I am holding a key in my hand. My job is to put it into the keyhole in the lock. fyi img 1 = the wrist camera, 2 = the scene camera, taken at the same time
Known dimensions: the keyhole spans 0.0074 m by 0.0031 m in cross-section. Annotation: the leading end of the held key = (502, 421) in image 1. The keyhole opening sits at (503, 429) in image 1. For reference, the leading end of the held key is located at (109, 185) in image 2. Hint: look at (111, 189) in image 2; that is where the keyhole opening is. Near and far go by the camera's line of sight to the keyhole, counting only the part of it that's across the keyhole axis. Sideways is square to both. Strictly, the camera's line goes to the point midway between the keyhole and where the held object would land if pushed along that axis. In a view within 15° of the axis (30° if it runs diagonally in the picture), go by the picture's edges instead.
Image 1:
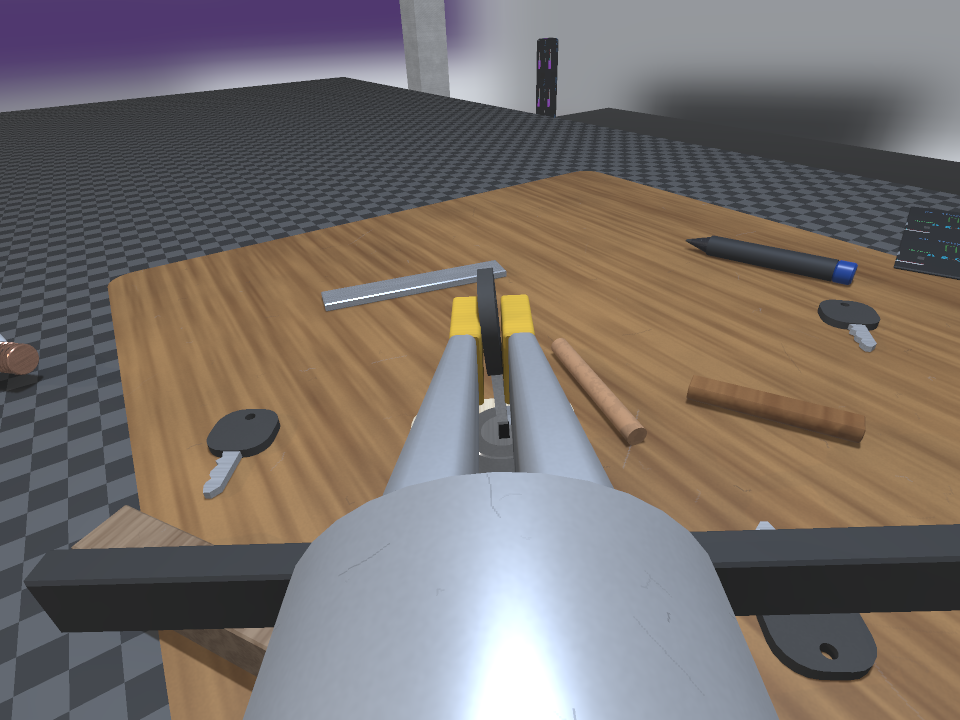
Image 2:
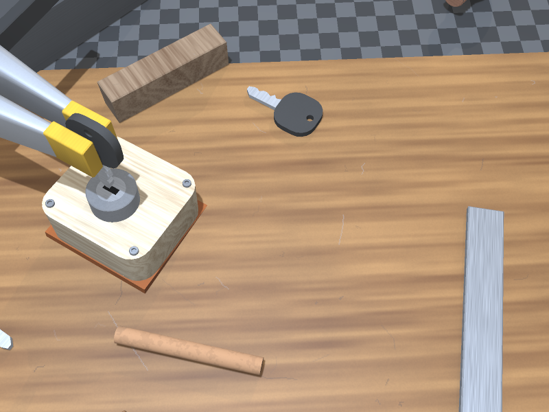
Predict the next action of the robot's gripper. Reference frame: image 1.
It's lined up and straight, so push it straight in.

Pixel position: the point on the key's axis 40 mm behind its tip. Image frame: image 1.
(486, 292)

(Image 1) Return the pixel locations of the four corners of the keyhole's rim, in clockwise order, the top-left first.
(498, 421), (508, 421), (509, 438), (498, 439)

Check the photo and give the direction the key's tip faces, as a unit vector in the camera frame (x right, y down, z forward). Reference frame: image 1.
[0.12, 0.83, 0.54]

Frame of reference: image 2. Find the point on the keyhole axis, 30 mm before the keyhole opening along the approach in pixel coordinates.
(97, 149)

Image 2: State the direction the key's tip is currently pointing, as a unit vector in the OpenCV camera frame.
[-0.04, 0.52, 0.86]

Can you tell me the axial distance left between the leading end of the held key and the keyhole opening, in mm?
3.1 mm

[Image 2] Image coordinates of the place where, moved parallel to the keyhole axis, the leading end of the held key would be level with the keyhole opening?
(110, 188)

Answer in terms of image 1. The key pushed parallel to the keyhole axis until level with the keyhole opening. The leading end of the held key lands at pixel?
(503, 430)
